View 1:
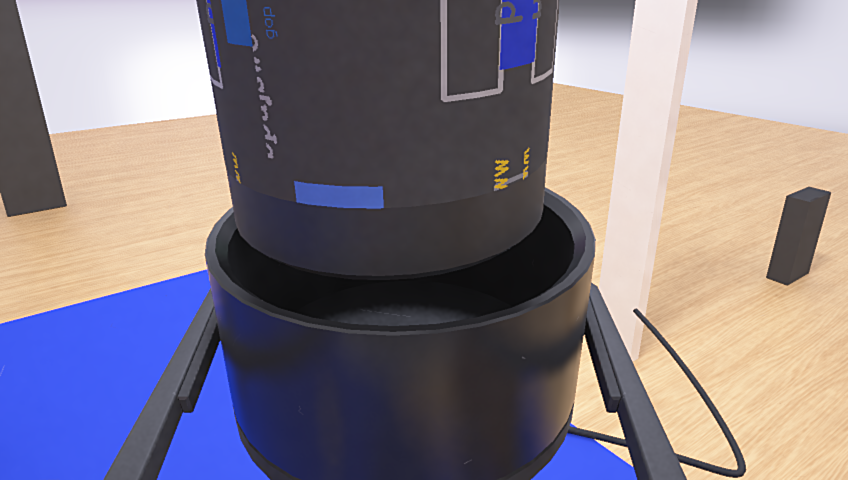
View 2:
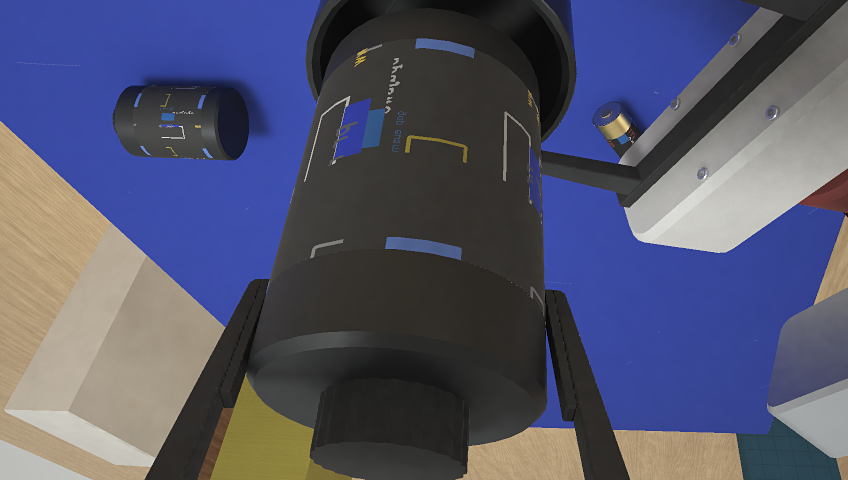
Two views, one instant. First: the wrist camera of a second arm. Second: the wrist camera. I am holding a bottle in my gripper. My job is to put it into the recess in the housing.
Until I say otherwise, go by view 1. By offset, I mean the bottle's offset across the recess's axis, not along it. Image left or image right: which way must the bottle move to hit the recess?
Image right

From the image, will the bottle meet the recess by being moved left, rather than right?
No

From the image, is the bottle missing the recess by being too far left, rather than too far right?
Yes

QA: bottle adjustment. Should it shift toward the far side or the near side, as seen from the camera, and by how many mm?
Near side, 1.4 mm

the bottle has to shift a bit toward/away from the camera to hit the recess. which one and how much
toward, 1.4 mm
